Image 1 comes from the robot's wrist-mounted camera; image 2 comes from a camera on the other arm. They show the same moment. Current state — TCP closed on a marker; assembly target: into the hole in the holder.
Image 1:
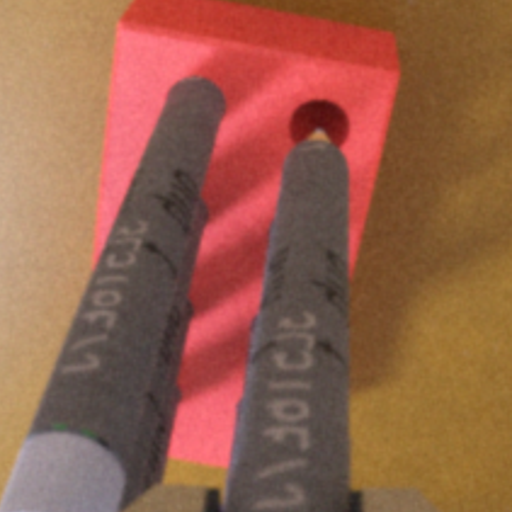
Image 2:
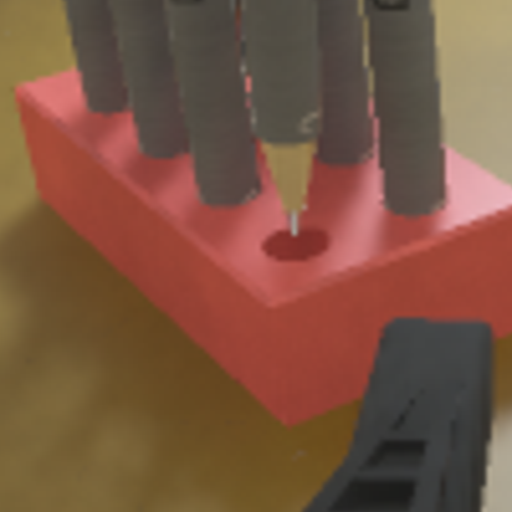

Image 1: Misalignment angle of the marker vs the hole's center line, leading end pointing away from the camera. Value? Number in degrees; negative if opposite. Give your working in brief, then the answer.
If it were straight, the marker would be seen about 24° from end-on
It's seen about 19° from end-on
Its rear end leans 24 - 19 = 5° nearer to the camera, so its leading end points further from the camera
=> 5

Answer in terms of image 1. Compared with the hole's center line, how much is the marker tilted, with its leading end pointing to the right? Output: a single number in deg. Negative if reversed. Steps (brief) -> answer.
Leading end at [319, 132]
50 mm back along its center line: [309, 244]
If it were straight, that would be at [311, 270]
The difference has a component of 3.4 px to the left
At about 6.84 px/mm, that's 3.4 / 6.84 = 0.5 mm
Its rear end leans asin(0.5 / 50) = 1° that way, so its leading end points to the right
=> 1
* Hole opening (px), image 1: [319, 127]
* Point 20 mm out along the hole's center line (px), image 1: [316, 173]
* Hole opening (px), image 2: [296, 244]
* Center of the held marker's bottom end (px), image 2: [295, 233]
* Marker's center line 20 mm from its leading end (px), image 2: [287, 130]
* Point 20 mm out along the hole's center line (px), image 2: [282, 138]
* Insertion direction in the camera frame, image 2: [0.02, 0.79, 0.61]
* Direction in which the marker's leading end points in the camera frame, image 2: [-0.04, 0.76, 0.65]
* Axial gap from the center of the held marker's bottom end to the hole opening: 2.1 mm
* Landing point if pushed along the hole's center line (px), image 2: [296, 243]
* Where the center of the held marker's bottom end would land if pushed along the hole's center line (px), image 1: [319, 127]
